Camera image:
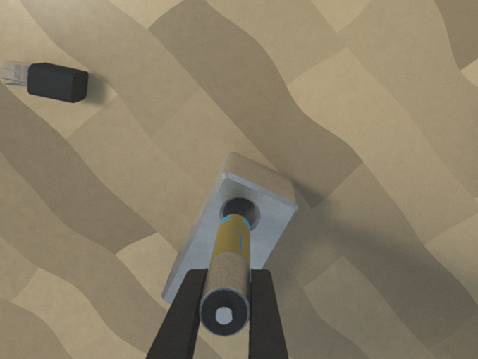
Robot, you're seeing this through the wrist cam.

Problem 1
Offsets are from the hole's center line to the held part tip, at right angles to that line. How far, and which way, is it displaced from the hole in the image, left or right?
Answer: 2 mm left

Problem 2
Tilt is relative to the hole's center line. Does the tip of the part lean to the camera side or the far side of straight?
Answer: It leans to the far side, by 10°.
